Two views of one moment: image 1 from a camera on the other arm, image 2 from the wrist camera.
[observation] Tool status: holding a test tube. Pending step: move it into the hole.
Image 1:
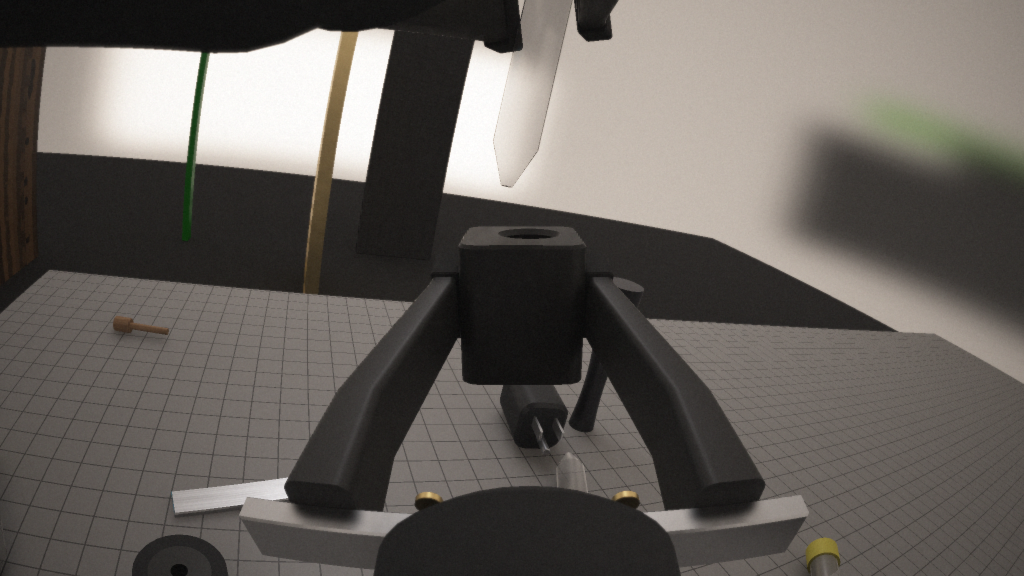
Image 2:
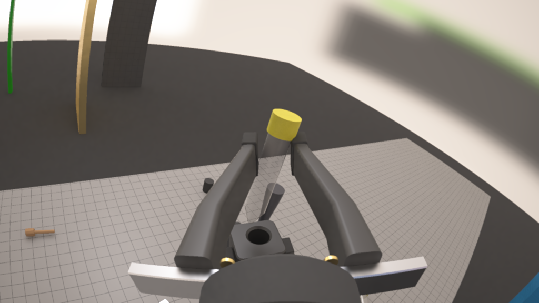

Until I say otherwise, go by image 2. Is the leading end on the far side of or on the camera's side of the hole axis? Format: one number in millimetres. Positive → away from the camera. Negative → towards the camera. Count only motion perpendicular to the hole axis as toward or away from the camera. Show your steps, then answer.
Image 2: leading end at (250, 222), hole at (258, 235)
Image 1: leading end at (506, 186), hole at (529, 233)
Let g be the gap along the axis, d the offset away from image 2's camera, and s the offset to the right in image 2
s ≈ -7.5 mm
In image 2 it looks 9.5 mm out along the axis: 0.69 g + 0.72 d + 0.02 s = 9.5
In image 1 it looks 16.1 mm out along the axis: 0.99 g + 0.16 d - 0.05 s = 16.1
Solving: g = 16.2 mm, d = -2.2 mm
Answer: -2.2
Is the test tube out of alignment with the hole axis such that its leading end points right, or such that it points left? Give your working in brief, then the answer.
Leading end at (250, 222)
50 mm back along its center line: (268, 169)
If it were straight, that would be at (253, 168)
The difference has a component of 15.7 px right
At about 1.48 px/mm, that's 15.7 / 1.48 = 10.6 mm
Its back end leans asin(10.6 / 50) = 12° that way, so its leading end points left
Answer: left
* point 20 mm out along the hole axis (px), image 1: (529, 175)
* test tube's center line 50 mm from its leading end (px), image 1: (538, 44)
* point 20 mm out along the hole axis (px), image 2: (260, 217)
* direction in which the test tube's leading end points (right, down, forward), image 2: [-0.29, 0.86, 0.42]
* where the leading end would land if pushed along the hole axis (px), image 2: (249, 236)
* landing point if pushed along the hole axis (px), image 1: (506, 233)
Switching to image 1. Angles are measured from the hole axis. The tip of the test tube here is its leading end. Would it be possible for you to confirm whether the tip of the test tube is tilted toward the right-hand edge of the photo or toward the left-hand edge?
It is tilted toward the left-hand edge.
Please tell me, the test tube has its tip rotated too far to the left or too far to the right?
Too far to the left.
